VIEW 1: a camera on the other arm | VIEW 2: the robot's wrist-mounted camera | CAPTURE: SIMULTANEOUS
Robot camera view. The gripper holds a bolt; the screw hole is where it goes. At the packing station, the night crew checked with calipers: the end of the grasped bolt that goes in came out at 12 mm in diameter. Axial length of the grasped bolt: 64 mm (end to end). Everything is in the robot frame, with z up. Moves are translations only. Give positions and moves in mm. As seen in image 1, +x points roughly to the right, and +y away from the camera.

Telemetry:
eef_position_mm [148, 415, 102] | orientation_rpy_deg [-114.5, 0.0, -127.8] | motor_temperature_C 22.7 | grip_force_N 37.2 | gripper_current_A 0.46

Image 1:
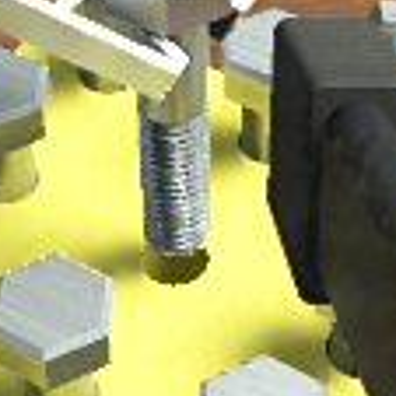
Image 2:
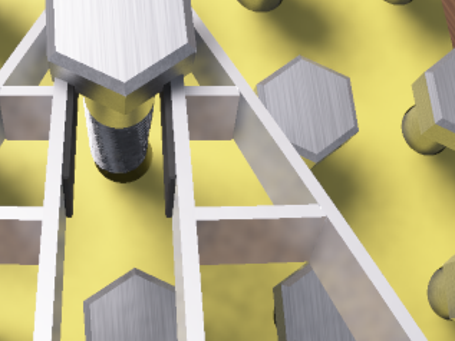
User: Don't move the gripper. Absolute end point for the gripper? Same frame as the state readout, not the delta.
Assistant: [148, 415, 102]
